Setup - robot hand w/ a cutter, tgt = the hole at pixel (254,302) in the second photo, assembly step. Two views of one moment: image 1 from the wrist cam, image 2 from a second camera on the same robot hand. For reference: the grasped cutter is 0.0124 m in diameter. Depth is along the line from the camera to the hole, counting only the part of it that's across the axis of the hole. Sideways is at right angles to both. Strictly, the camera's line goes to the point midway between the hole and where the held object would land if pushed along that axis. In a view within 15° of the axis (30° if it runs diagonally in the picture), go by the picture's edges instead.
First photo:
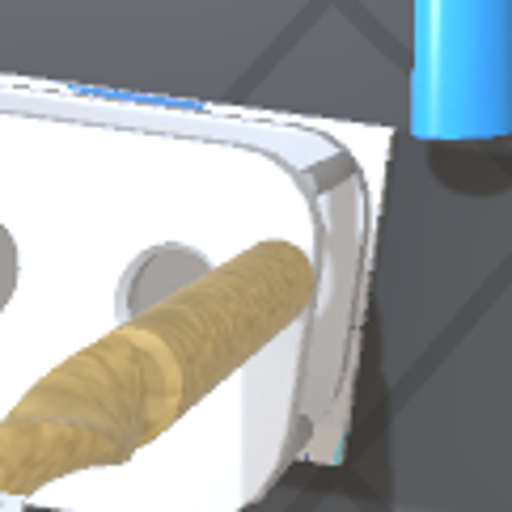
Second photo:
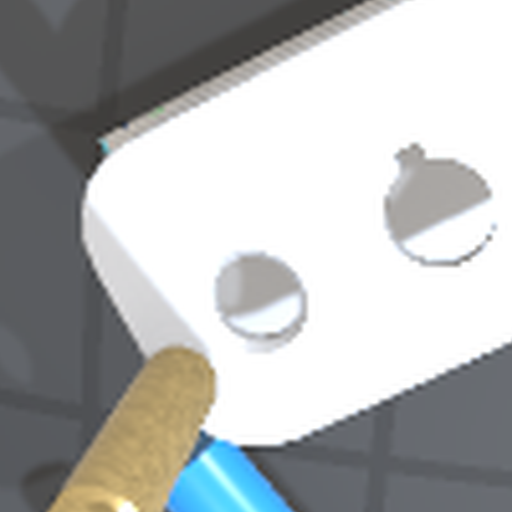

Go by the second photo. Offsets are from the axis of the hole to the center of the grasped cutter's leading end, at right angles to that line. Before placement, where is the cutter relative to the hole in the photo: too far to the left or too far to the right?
It's too far to the left.

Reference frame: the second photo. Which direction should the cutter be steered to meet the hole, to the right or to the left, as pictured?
It should be steered to the right.

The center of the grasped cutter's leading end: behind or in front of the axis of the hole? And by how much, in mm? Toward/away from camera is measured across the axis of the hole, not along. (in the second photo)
16.9 mm behind

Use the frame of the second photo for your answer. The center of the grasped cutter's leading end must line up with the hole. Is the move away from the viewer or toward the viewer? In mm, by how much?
16.9 mm toward
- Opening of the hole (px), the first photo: (169, 301)
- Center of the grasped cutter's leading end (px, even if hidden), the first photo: (276, 280)
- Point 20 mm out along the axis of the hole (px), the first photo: (104, 340)
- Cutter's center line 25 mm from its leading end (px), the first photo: (209, 328)
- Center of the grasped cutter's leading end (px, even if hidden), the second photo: (182, 379)
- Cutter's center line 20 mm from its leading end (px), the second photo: (151, 433)
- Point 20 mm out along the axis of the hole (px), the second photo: (229, 349)
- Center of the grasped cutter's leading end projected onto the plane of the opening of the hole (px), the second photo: (185, 374)
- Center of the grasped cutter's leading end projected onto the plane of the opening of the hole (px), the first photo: (281, 277)

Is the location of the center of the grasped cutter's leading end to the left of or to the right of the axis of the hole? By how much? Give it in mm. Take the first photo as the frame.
17.0 mm right

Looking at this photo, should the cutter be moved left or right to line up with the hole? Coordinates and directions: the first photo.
It should be moved left.
